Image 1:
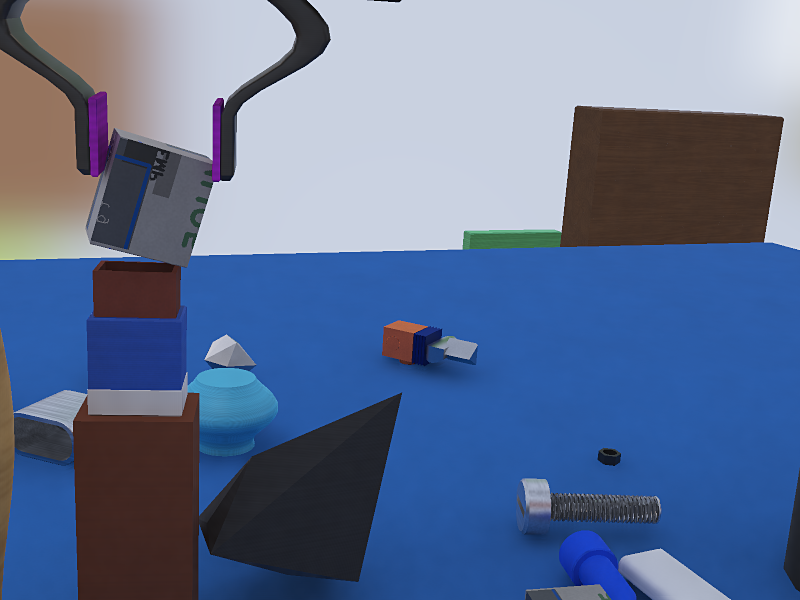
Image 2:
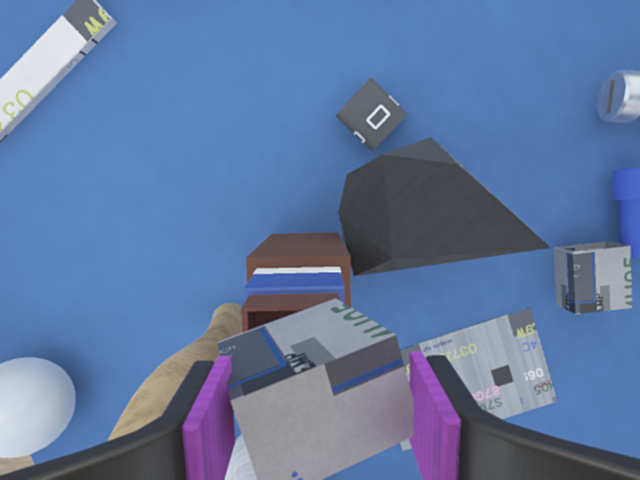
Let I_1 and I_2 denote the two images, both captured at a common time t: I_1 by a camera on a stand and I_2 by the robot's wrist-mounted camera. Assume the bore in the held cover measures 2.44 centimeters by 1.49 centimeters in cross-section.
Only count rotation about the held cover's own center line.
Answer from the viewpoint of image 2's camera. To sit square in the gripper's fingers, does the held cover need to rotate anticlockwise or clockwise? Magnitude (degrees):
clockwise, 15°
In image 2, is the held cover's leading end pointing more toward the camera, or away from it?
away
